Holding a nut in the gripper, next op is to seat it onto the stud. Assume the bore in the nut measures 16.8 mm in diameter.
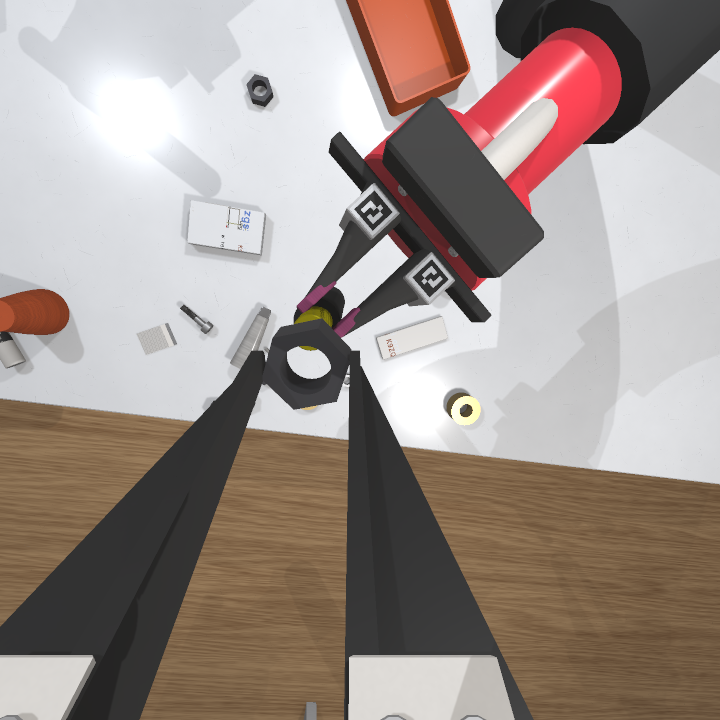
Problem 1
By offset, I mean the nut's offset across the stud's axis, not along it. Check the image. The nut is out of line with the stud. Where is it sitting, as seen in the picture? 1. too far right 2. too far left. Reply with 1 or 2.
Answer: 1

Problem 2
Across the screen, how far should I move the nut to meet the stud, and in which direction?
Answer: 2.8 mm to the left

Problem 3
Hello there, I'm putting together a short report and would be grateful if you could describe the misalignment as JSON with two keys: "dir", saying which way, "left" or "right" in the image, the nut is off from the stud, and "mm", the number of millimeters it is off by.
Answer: {"dir": "right", "mm": 2.8}

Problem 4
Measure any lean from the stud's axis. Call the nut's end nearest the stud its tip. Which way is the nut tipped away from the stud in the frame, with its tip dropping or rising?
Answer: rising

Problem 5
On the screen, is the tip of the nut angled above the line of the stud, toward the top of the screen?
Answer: Yes

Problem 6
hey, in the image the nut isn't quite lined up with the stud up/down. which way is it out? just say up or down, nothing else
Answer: down
